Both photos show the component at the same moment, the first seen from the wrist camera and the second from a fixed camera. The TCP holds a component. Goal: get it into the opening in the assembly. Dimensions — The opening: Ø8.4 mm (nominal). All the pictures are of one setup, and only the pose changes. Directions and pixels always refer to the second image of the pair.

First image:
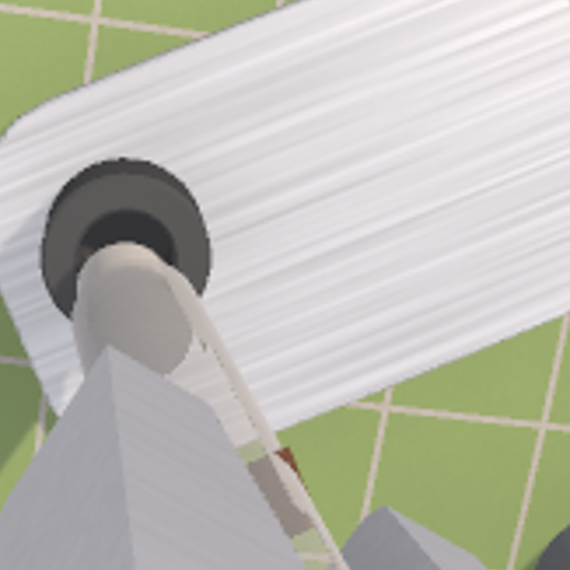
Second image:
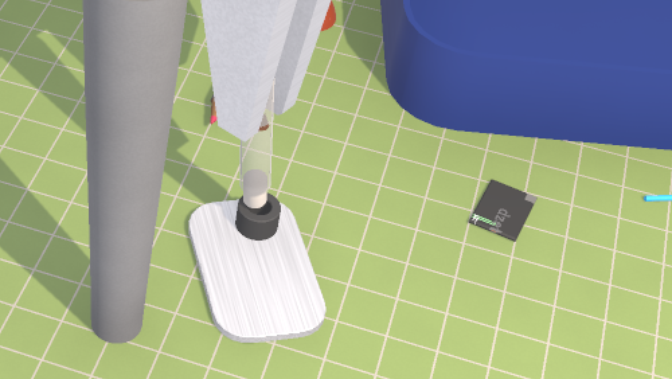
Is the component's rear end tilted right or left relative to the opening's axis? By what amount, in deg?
5 deg left

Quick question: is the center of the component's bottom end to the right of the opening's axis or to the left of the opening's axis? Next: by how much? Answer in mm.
1.9 mm left
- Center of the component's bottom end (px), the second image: (254, 199)

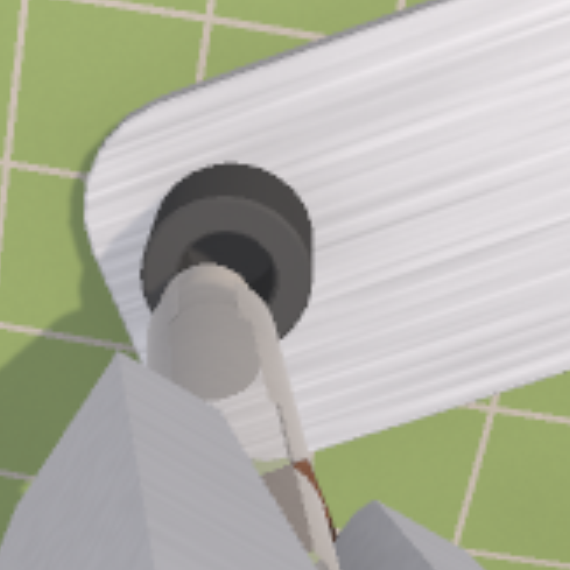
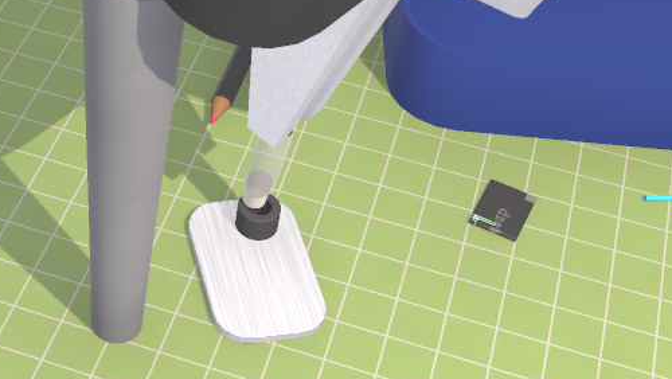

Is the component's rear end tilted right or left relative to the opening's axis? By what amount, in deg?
6 deg right

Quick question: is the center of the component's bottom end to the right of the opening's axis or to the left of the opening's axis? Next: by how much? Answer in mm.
2.3 mm left
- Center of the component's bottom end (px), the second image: (253, 199)

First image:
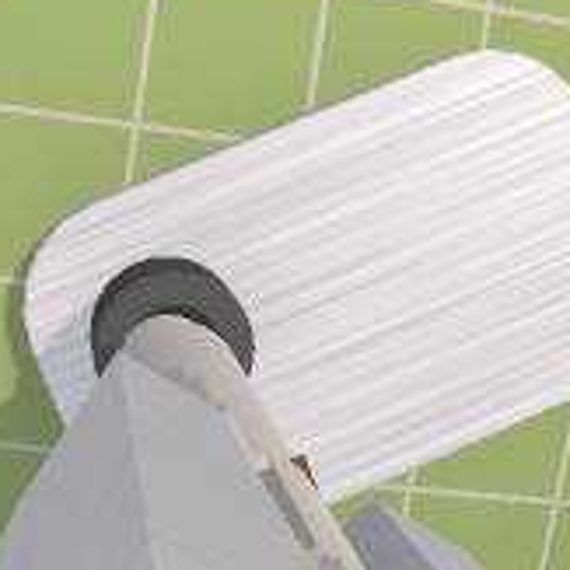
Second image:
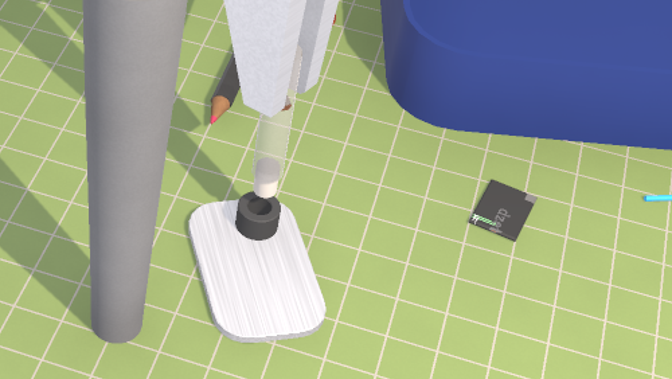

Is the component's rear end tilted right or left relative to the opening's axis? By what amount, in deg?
1 deg left

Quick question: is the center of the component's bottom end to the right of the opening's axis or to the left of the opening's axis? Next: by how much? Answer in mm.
0.9 mm right
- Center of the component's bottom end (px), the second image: (264, 189)

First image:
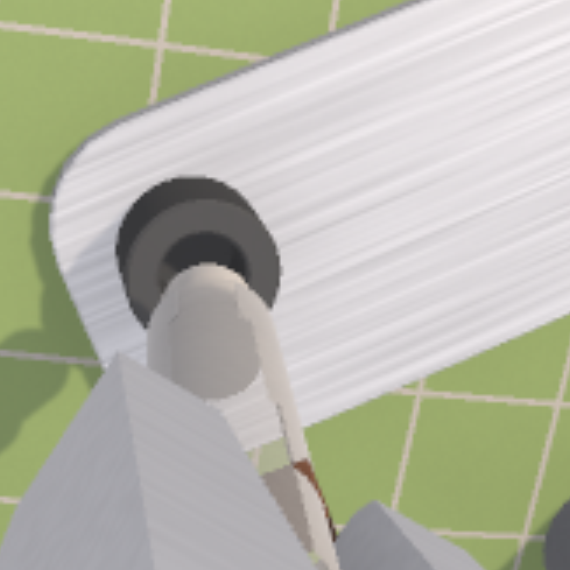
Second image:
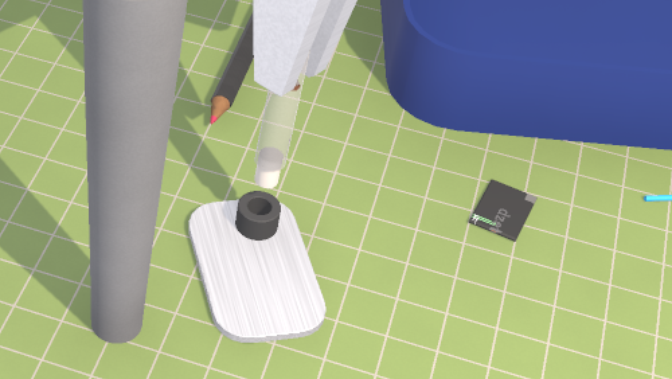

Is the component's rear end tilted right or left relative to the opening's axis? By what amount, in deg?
2 deg right

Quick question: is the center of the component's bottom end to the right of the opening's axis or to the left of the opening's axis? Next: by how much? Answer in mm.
0.8 mm right
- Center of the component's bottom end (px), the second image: (265, 181)

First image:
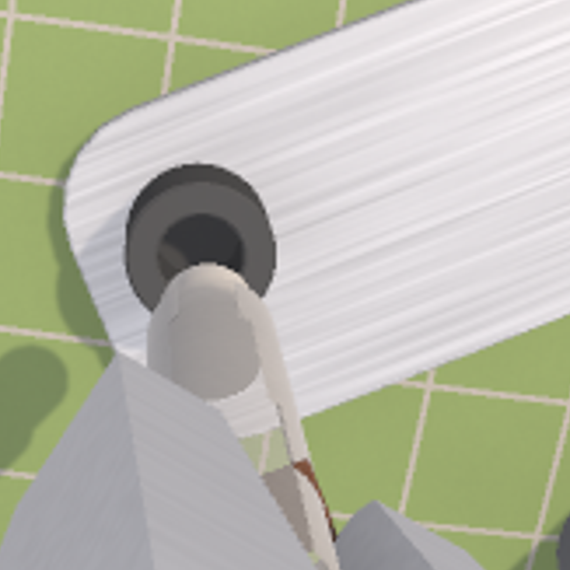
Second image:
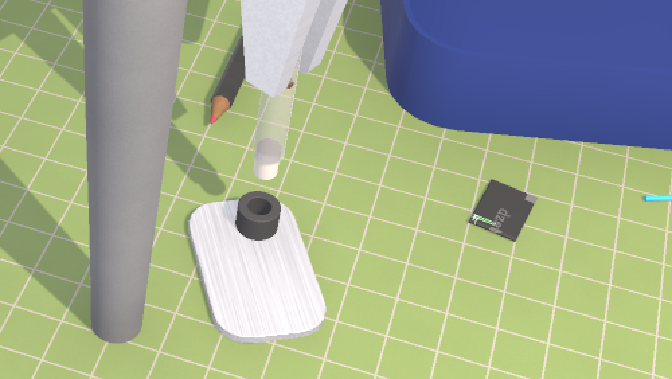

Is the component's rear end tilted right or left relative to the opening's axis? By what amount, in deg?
0 deg

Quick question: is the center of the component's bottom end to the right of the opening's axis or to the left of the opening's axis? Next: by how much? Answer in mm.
0.0 mm
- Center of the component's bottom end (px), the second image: (265, 171)

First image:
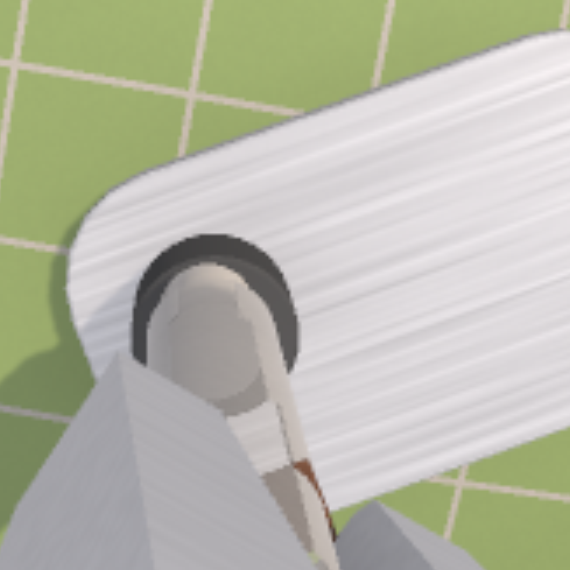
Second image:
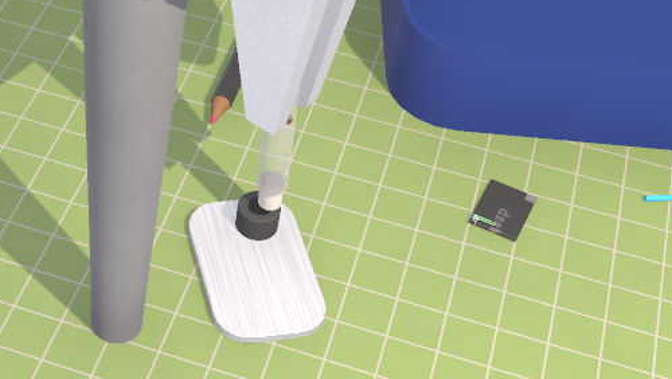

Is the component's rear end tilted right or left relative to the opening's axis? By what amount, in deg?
2 deg left

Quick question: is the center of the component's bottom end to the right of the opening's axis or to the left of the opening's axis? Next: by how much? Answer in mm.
3.3 mm right
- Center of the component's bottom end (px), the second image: (269, 202)
